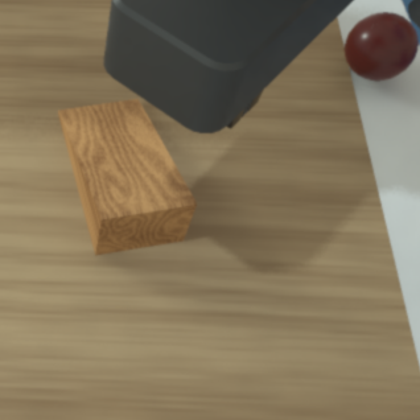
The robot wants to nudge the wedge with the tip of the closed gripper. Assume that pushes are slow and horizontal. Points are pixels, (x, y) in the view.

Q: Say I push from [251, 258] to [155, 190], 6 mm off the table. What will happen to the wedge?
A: It slides along with almost no turn.
